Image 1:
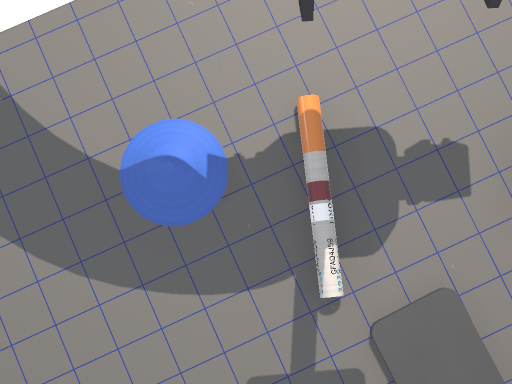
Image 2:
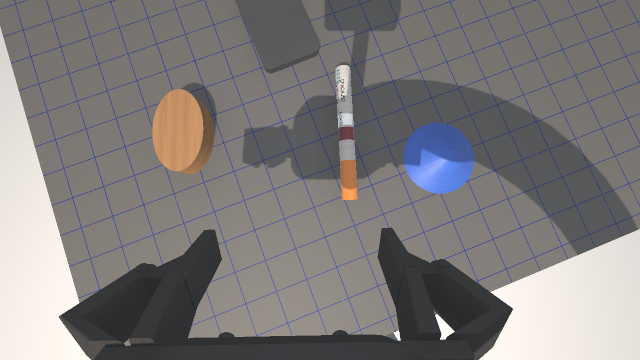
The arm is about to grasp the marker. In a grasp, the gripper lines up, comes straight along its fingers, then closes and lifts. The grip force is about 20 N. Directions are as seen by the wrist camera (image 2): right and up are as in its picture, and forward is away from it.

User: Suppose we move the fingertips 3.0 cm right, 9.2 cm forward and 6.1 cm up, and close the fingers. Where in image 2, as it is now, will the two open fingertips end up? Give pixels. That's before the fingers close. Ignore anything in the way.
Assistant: (289, 158) and (385, 157)

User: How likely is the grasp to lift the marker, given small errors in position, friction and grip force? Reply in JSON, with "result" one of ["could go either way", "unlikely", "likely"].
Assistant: {"result": "could go either way"}

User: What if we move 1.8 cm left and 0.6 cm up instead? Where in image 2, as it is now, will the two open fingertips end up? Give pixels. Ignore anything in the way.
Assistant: (188, 235) and (349, 234)

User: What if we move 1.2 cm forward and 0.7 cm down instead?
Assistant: (226, 250) and (374, 248)

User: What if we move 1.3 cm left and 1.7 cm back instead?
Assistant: (178, 254) and (363, 252)

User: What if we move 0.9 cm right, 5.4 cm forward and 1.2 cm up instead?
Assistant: (257, 213) and (373, 211)
